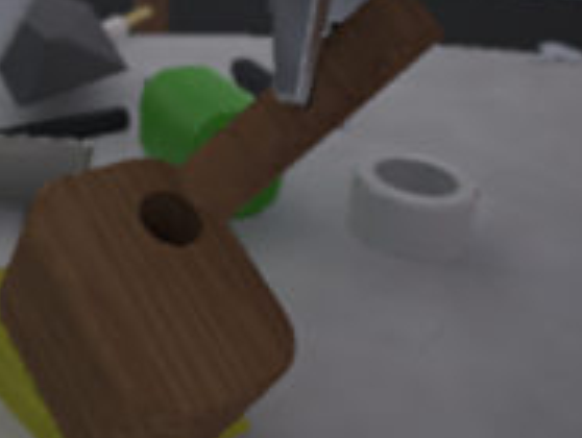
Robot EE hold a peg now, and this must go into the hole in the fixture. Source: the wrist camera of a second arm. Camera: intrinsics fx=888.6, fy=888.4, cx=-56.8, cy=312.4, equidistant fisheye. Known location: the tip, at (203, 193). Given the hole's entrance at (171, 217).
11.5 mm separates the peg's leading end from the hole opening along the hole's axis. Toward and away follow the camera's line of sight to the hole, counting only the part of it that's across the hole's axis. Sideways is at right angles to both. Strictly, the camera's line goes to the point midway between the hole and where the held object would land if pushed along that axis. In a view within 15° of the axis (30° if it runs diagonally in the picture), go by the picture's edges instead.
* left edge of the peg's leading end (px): (179, 166)
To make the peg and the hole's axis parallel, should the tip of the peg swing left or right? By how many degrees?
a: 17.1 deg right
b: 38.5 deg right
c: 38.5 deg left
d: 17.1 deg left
a
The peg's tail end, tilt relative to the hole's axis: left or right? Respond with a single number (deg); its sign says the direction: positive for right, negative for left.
17.1
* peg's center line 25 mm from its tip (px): (308, 102)
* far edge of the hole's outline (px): (183, 197)
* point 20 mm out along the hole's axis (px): (211, 149)
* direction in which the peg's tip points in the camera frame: [-0.60, 0.55, 0.58]
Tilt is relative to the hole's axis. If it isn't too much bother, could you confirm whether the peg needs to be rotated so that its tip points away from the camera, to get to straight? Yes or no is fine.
Yes
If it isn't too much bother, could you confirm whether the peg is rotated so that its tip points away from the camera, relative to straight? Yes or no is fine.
No
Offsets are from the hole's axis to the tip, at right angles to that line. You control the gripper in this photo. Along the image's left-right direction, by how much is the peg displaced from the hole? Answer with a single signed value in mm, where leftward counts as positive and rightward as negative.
-2.7 mm
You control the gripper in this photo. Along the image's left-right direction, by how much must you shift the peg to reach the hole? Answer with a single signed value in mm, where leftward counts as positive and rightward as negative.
+2.7 mm
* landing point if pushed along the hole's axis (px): (180, 230)
